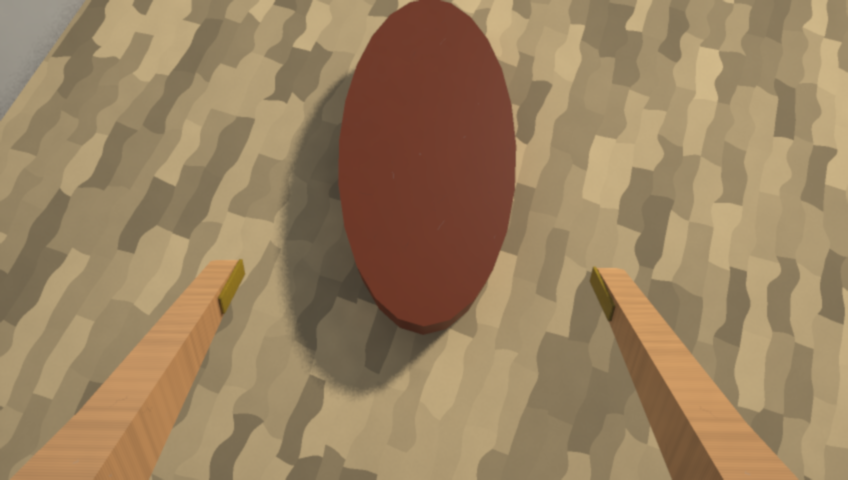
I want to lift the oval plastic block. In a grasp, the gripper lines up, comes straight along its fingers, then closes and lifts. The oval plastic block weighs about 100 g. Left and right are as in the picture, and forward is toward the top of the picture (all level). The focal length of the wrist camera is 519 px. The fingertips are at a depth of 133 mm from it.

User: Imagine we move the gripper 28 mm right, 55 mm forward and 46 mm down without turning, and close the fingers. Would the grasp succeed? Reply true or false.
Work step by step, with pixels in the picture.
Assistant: Open fingertips: (374, 159) and (610, 164)
Their height above the table: 6 mm
Way in: a finger hits the oval plastic block at (367, 188).
Answer: false

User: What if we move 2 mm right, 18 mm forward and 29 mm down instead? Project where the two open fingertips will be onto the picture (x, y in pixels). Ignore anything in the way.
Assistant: (286, 239) and (563, 244)

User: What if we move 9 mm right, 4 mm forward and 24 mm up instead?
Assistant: (251, 219) and (665, 228)

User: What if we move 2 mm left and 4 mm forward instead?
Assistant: (236, 252) and (579, 259)

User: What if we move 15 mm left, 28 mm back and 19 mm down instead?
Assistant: (198, 383) and (523, 389)

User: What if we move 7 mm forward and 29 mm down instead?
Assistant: (275, 271) and (559, 277)

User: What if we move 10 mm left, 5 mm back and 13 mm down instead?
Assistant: (221, 296) and (542, 302)

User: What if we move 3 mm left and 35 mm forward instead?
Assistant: (245, 143) and (565, 151)
